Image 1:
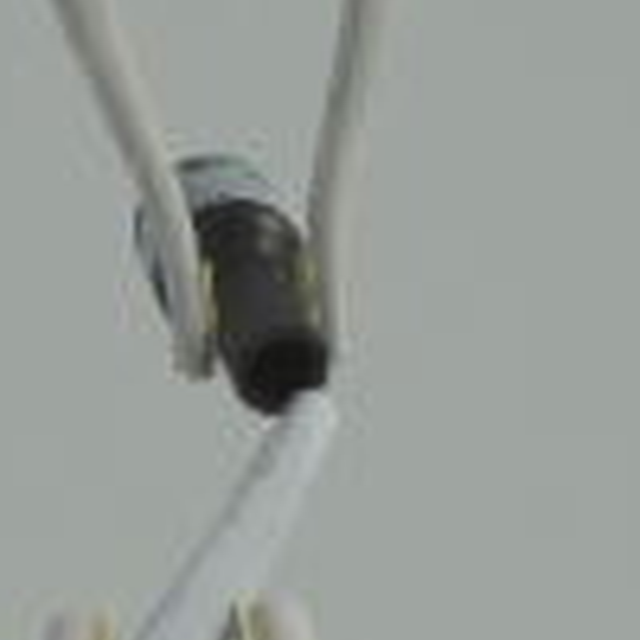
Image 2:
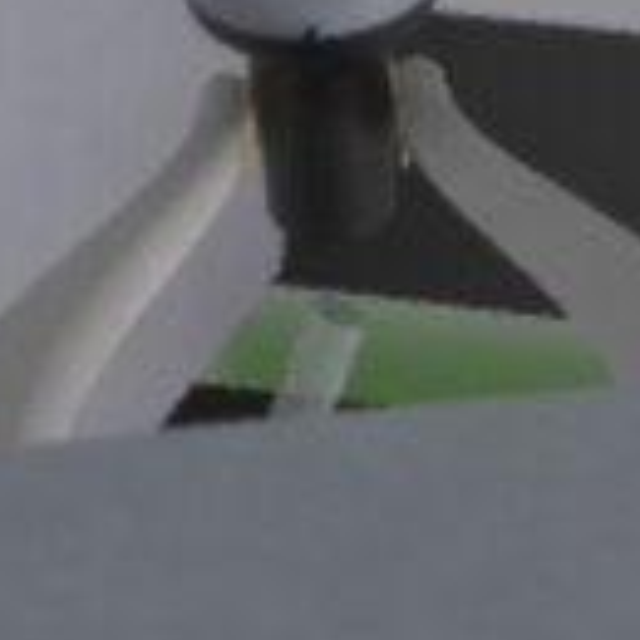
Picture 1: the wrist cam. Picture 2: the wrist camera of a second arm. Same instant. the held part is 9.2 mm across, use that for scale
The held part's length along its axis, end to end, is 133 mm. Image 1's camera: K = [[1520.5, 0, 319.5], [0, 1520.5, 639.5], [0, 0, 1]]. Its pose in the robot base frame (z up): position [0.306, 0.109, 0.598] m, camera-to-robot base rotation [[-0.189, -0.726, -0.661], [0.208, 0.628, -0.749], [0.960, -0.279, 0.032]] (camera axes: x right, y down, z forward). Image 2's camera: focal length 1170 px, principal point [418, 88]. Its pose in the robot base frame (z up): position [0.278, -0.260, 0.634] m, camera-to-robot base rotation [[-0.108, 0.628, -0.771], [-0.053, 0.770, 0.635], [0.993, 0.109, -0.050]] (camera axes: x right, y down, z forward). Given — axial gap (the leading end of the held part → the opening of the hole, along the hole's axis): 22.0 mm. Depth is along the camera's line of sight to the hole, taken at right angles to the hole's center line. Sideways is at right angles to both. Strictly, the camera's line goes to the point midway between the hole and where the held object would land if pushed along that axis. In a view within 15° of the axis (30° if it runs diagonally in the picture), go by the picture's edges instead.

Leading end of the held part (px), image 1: [312, 416]
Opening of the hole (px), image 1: [281, 371]
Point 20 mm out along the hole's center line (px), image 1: [310, 425]
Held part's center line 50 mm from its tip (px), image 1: [269, 491]
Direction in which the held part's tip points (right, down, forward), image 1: [0.12, -0.35, 0.93]
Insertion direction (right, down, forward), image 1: [-0.27, -0.61, 0.75]
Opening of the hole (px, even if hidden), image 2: [330, 198]
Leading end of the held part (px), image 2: [338, 311]
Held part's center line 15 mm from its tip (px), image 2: [310, 389]
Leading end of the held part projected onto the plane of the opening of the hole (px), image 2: [331, 212]
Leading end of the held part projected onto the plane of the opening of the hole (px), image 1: [281, 357]

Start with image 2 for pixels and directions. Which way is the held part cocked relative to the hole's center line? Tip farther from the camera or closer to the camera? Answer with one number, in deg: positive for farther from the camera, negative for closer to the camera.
19.3

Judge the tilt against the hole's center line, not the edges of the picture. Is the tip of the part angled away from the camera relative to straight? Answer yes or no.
yes

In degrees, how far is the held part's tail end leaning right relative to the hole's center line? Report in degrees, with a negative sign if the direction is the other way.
-21.9

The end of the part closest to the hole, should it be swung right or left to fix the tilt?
It should be swung left.

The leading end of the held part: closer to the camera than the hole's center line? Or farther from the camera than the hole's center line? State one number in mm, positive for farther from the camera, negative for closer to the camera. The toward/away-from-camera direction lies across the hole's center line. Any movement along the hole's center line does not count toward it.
-3.0

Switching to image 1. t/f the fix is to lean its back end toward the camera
false

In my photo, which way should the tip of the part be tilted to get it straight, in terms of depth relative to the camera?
Toward the camera
